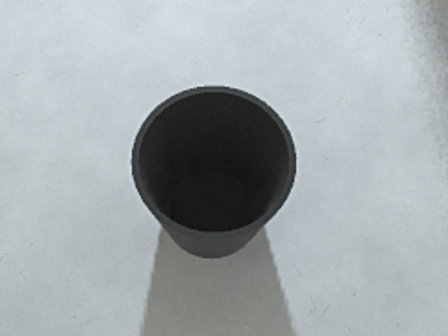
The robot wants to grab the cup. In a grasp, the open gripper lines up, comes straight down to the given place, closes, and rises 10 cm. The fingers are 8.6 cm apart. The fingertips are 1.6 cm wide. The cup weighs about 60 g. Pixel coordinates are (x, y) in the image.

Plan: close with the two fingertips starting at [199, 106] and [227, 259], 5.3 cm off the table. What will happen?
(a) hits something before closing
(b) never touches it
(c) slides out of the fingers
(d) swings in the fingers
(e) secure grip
e
